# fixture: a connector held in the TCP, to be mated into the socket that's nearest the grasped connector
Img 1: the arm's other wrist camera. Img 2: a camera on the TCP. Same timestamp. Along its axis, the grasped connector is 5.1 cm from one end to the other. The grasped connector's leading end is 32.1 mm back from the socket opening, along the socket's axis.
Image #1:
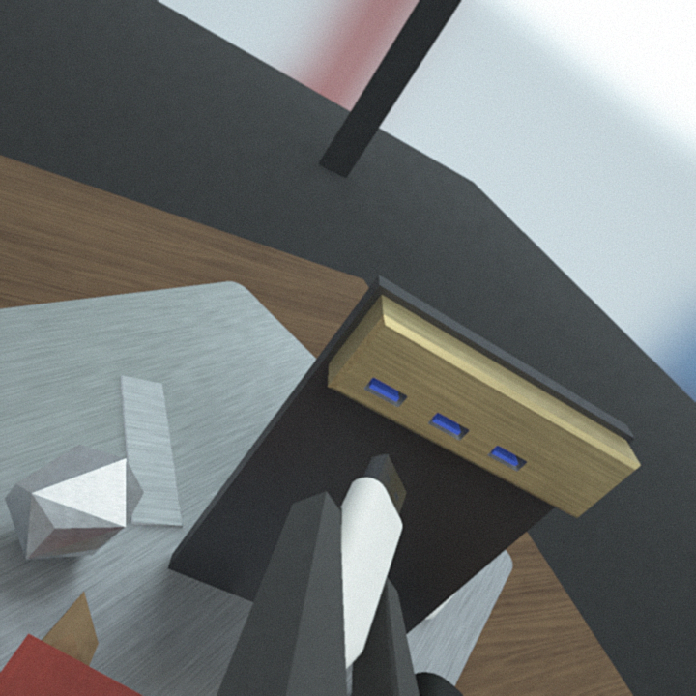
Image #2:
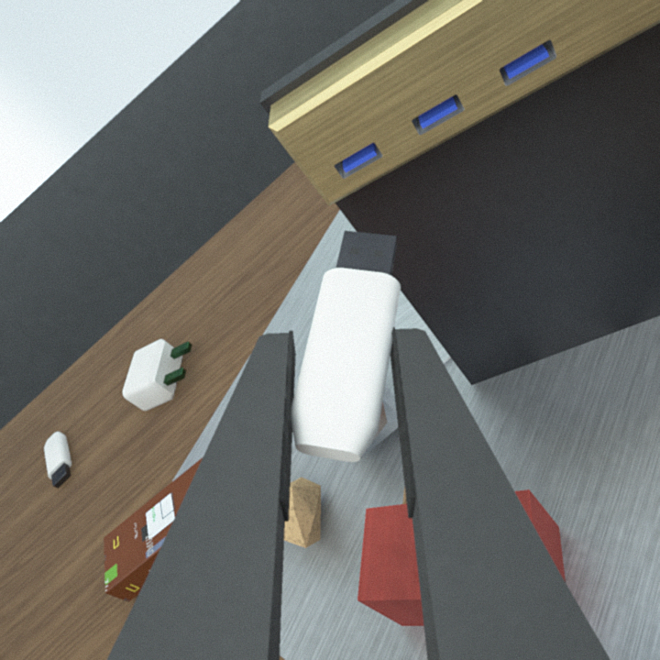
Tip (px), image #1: (389, 474)
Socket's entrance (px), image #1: (386, 392)
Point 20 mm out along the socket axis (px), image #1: (389, 437)
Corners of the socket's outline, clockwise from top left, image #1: (373, 376), (408, 396), (398, 407), (363, 388)
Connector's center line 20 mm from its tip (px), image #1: (367, 529)
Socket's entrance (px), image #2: (358, 161)
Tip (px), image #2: (370, 239)
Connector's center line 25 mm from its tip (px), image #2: (351, 332)
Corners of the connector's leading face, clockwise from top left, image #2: (344, 229), (397, 235), (396, 248), (345, 242)
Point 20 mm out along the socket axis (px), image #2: (362, 203)
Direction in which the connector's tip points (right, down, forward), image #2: [0.19, -0.85, 0.50]
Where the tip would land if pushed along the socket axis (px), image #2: (362, 165)
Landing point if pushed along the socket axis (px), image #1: (383, 397)
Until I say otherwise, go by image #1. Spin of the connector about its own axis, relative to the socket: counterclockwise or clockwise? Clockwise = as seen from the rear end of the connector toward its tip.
Clockwise
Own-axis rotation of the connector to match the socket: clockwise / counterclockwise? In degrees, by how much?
30 deg counterclockwise
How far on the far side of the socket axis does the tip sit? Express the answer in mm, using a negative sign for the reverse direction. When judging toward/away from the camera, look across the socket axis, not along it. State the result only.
+1.7
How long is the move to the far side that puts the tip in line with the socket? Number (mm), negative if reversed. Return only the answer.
-1.7
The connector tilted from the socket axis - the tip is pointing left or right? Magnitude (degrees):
16 deg right
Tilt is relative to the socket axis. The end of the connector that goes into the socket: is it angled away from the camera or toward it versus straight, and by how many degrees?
Away from the camera, 7°
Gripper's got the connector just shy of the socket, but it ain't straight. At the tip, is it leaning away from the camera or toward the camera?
Away
